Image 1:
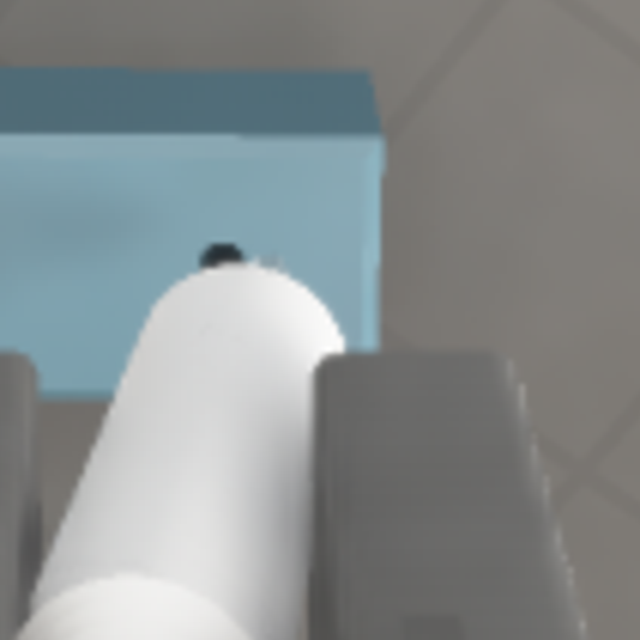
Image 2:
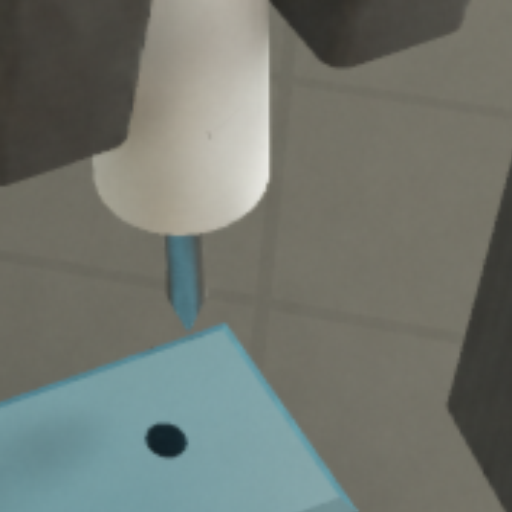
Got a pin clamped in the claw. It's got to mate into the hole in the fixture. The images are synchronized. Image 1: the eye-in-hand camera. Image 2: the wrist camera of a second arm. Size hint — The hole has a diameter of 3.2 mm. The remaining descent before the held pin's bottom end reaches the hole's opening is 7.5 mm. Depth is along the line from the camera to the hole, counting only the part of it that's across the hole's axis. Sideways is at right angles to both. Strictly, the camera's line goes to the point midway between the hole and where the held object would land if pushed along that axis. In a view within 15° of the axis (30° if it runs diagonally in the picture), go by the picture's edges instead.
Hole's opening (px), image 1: (222,264)
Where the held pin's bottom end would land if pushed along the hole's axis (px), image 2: (174,385)
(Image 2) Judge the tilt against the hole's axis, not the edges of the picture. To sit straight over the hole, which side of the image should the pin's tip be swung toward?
Left
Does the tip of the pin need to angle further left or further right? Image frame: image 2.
Further left
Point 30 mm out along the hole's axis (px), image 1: (232,503)
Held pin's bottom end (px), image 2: (188,328)
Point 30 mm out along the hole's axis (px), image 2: (228,189)
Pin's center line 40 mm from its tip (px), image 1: (188,543)
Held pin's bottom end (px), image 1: (275,254)
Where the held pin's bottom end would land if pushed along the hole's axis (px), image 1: (271,205)
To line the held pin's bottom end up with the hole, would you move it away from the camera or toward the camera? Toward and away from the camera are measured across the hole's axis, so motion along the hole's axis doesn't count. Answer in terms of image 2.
Toward
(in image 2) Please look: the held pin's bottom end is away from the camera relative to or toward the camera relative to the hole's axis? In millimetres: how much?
Away, 5 mm
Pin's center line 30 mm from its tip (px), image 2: (174,49)
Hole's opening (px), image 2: (166,440)
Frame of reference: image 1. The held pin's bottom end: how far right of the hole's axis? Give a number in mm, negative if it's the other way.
3
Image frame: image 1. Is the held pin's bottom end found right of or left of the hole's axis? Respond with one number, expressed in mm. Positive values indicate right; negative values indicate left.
3
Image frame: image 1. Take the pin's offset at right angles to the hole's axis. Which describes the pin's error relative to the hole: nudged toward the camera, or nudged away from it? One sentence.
It's nudged toward the camera.
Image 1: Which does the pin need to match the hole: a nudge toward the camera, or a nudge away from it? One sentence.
It needs a nudge away from the camera.
